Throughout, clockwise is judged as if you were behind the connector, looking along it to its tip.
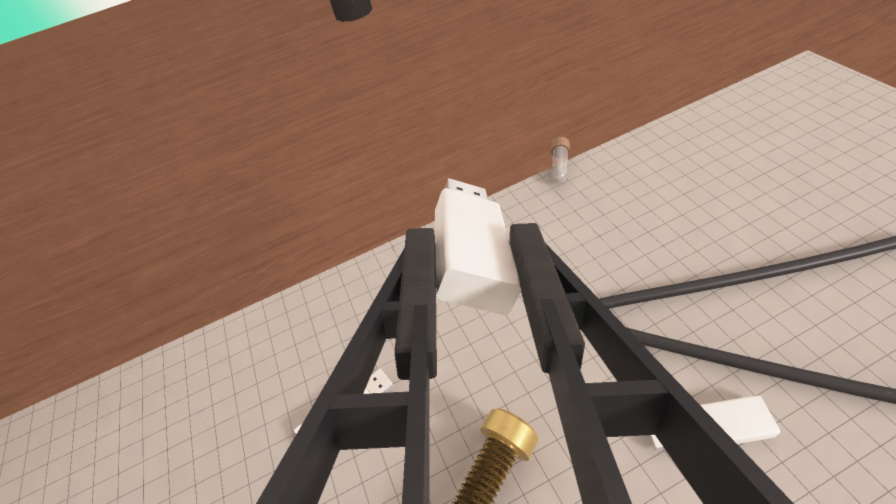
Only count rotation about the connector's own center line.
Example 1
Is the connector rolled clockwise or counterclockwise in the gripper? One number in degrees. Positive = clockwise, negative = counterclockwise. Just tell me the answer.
20
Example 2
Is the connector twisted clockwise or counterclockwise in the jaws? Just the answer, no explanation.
Clockwise
